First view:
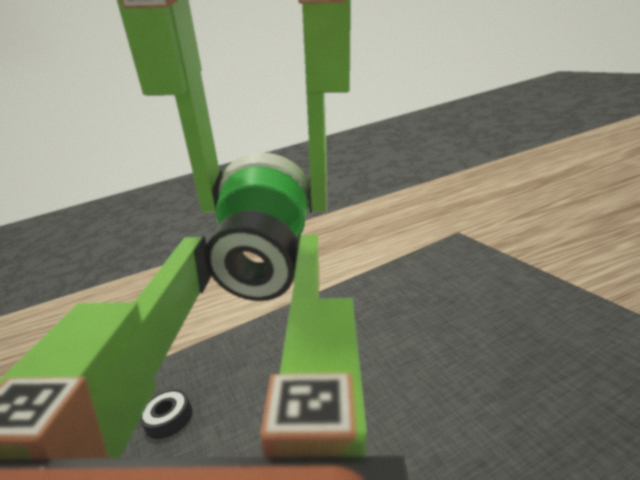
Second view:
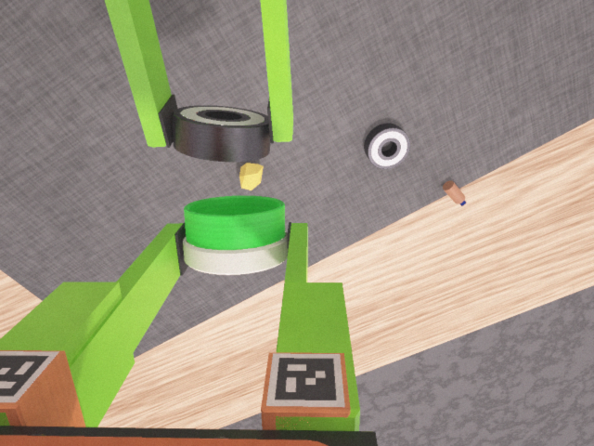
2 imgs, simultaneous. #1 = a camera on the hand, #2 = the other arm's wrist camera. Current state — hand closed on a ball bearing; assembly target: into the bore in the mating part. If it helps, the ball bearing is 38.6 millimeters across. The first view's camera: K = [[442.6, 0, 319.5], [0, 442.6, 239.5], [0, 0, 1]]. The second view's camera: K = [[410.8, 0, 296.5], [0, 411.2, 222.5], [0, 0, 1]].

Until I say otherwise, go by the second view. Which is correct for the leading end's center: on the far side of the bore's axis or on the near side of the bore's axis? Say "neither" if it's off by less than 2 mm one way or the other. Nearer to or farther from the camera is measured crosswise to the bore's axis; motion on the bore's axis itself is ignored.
near side

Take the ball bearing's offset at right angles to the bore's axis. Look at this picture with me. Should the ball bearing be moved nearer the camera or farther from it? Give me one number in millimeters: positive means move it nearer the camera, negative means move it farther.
-6 mm

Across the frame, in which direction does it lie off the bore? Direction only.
left

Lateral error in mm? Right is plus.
-4 mm

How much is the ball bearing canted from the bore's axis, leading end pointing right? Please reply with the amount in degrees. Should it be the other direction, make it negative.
-5

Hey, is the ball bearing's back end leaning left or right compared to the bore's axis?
right

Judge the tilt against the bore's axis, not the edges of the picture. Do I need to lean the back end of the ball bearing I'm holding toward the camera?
No.

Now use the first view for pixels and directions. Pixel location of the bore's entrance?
[260, 220]

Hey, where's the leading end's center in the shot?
[257, 248]

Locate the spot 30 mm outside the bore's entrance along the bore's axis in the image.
[251, 266]

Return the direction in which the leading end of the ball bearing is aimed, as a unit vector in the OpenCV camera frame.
[0.17, -0.56, 0.81]

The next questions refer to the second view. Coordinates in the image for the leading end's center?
[222, 147]

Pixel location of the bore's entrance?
[235, 204]

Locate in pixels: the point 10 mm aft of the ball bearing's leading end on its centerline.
[223, 122]

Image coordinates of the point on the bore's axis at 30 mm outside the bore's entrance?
[231, 134]

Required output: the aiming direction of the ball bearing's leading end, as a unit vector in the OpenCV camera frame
[-0.11, 0.90, 0.43]

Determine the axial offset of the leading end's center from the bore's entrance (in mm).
25 mm

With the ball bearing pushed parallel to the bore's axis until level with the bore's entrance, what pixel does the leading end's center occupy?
[225, 207]

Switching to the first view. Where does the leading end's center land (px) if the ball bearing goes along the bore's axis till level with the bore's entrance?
[264, 210]

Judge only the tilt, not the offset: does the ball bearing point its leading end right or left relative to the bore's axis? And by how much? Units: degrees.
right, 10°

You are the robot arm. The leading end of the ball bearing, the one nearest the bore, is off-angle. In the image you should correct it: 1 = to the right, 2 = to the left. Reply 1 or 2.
2

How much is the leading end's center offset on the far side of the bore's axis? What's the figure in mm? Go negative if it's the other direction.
-7

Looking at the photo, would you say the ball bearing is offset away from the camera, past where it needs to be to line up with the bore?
No
